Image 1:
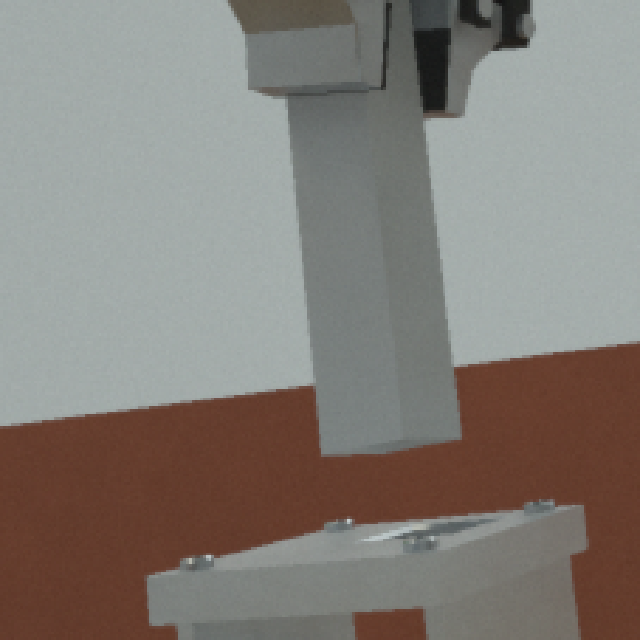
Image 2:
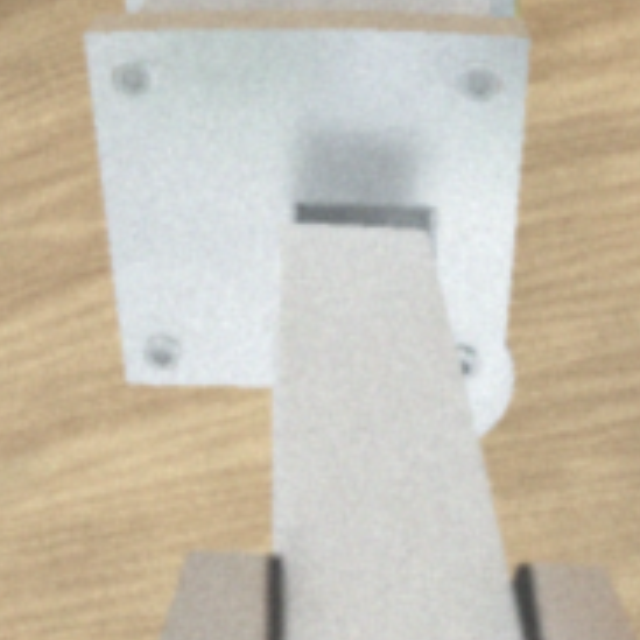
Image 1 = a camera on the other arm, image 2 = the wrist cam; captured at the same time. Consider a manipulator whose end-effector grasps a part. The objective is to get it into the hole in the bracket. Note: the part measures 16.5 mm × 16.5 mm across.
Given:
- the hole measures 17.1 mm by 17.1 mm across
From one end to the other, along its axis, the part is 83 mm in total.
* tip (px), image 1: (392, 446)
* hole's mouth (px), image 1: (431, 529)
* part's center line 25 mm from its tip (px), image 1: (376, 298)
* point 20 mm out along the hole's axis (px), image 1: (416, 407)
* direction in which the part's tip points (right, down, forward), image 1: [0.14, 0.97, -0.22]
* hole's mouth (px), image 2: (361, 267)
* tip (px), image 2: (347, 290)
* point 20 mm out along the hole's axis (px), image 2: (353, 353)
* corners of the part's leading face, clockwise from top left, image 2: (278, 222), (427, 230), (411, 355), (272, 349)
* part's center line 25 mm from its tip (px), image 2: (360, 405)
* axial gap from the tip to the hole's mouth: 14.1 mm
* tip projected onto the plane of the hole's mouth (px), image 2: (353, 234)
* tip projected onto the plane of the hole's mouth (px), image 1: (402, 532)
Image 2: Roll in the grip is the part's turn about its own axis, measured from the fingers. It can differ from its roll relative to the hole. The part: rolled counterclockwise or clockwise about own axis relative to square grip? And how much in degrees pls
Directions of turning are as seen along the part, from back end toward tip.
0.1 deg clockwise
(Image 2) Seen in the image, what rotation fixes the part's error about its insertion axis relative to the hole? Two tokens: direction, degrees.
anticlockwise 4.1
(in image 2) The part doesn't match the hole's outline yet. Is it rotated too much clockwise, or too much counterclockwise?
It's rotated too much clockwise.
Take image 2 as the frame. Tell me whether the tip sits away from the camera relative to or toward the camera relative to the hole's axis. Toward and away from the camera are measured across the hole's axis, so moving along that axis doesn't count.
toward
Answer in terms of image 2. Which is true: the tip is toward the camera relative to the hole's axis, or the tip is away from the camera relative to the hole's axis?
toward
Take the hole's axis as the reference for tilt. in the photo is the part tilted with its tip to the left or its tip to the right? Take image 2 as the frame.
left
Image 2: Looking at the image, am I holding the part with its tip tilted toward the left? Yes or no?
Yes
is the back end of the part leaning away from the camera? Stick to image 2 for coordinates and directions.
no
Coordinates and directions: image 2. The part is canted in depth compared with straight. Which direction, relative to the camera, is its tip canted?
Away from the camera
